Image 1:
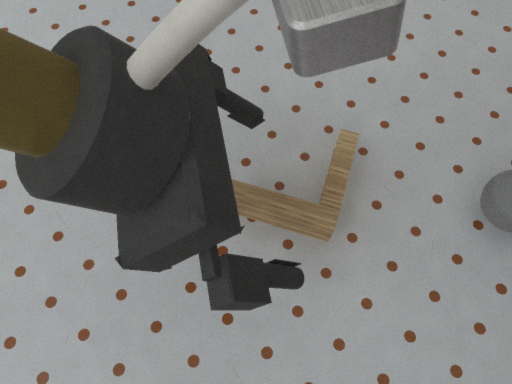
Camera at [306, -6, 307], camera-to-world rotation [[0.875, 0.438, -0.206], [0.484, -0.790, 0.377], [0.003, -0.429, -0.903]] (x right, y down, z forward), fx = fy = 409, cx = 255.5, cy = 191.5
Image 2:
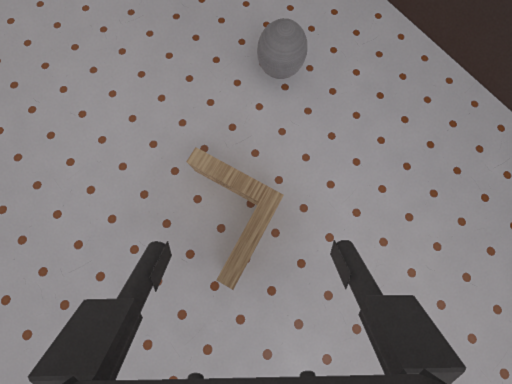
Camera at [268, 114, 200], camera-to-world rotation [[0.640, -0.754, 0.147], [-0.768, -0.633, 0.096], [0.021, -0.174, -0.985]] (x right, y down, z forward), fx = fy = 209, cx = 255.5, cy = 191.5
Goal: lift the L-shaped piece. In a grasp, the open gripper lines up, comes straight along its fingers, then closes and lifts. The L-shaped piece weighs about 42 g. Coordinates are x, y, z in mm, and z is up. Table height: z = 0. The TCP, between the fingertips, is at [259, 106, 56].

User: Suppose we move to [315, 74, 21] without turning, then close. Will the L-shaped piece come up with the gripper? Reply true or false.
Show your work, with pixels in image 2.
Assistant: Open fingertips: [259, 217] and [384, 216]
Their height above the table: 21 mm
Way in: a finger hits the L-shaped piece at [259, 236].
Answer: false
